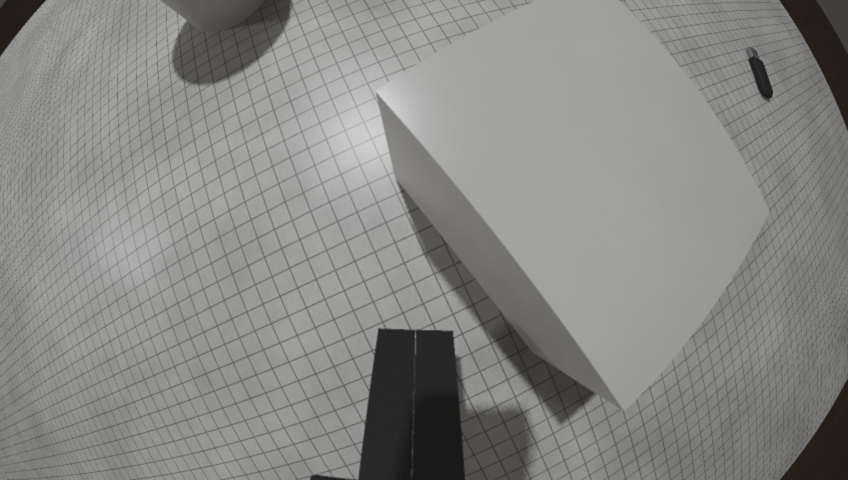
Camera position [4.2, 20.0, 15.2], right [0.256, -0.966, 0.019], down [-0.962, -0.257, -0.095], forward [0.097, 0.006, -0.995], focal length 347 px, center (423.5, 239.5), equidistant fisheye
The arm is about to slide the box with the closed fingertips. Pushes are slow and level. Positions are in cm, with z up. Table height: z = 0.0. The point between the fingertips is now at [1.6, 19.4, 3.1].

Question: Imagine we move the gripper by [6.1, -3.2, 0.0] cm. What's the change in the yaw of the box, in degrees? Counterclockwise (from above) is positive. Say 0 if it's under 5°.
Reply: 0

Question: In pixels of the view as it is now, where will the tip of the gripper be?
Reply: [541, 207]

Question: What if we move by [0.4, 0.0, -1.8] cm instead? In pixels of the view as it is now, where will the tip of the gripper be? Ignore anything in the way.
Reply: [417, 330]
